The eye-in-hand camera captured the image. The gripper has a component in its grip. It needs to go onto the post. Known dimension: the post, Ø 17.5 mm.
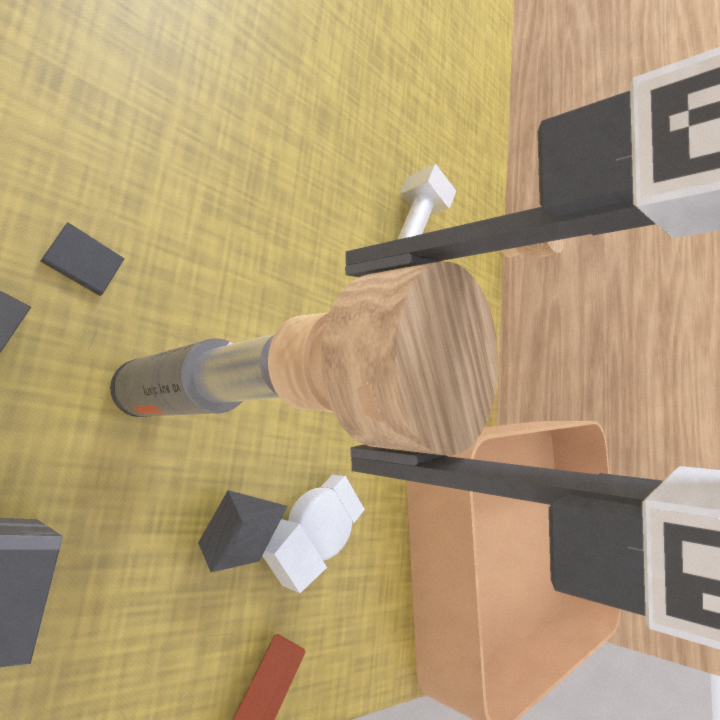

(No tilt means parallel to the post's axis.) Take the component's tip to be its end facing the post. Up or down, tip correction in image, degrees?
Down 5°
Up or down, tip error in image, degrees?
Up 5°
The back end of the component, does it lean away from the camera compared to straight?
Yes
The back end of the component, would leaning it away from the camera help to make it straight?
No
